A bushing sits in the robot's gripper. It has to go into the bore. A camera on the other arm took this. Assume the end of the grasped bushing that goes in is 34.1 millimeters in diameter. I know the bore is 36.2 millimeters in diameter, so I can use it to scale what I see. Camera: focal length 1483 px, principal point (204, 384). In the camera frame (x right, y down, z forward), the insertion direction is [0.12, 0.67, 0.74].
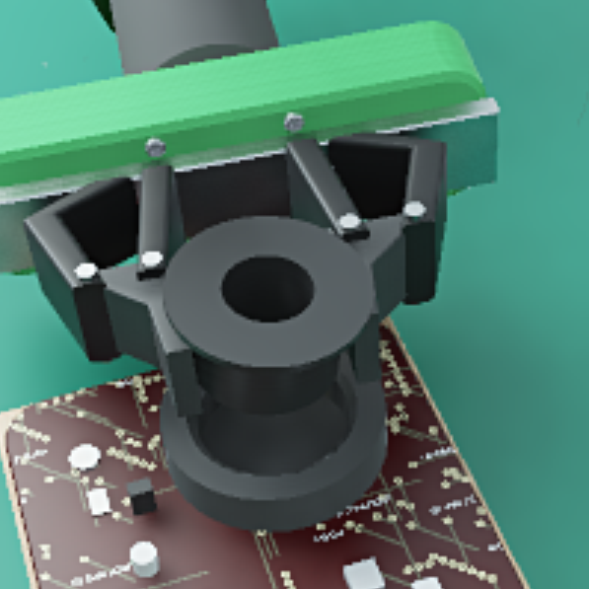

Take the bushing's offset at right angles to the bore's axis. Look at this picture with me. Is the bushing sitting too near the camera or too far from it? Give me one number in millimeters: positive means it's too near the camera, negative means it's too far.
-3 mm

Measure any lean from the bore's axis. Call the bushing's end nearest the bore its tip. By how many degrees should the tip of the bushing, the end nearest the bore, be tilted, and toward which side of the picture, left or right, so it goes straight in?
6° to the right

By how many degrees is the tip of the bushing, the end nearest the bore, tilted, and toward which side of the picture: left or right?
6° to the left
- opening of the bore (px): (271, 409)
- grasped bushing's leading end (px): (264, 358)
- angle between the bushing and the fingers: 92 degrees
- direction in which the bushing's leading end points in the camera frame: [0.00, 0.65, 0.76]
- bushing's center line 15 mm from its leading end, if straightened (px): (259, 312)
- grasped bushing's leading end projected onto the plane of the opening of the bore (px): (270, 400)
